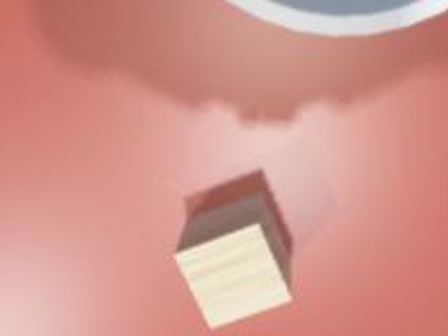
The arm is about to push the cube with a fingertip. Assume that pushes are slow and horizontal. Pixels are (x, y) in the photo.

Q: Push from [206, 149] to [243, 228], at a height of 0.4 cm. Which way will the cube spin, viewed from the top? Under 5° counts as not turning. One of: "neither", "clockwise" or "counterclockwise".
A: clockwise
